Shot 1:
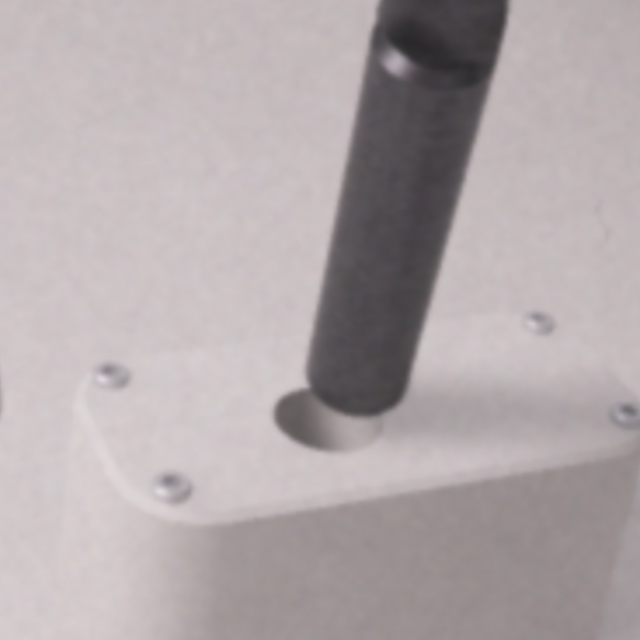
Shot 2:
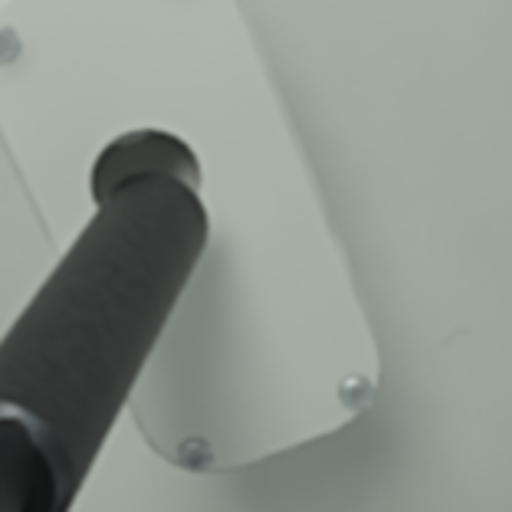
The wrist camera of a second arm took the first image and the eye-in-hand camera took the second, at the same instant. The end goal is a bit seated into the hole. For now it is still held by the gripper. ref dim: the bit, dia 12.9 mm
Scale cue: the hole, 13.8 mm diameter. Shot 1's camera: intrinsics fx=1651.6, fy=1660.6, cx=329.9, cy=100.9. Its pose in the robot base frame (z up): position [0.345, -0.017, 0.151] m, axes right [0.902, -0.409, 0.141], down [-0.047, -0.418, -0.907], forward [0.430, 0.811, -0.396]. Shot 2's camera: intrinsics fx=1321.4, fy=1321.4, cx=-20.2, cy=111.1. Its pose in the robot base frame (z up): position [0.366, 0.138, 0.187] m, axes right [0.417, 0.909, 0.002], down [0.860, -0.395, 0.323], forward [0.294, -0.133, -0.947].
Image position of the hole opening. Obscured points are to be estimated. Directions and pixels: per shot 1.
(328, 419)

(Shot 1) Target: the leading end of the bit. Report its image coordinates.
(355, 379)

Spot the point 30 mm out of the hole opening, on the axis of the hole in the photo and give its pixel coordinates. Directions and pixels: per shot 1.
(364, 202)

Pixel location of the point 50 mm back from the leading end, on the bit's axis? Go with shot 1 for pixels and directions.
(425, 86)

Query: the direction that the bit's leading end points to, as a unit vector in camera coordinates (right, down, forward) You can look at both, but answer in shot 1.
[-0.13, 0.71, 0.69]

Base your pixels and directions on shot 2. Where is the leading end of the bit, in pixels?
(158, 218)

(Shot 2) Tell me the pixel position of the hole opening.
(145, 181)

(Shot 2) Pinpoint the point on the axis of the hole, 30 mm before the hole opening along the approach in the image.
(181, 290)

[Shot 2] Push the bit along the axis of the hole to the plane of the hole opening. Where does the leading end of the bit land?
(152, 200)

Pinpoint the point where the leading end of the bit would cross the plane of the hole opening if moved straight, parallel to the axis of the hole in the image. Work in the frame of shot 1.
(349, 417)

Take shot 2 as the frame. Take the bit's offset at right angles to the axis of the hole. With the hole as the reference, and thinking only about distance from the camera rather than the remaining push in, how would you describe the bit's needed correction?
Closer to the camera

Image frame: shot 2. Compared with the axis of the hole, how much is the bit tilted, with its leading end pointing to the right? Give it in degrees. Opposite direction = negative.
20

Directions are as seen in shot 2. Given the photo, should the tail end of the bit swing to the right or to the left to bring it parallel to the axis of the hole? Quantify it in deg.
Right, 20°

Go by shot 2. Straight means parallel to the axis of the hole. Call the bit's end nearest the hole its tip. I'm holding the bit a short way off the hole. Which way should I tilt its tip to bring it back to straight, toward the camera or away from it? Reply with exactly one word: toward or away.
toward

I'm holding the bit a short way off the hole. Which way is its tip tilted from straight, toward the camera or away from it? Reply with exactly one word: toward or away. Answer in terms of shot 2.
away

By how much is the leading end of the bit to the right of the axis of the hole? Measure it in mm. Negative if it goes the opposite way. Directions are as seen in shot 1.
2.5
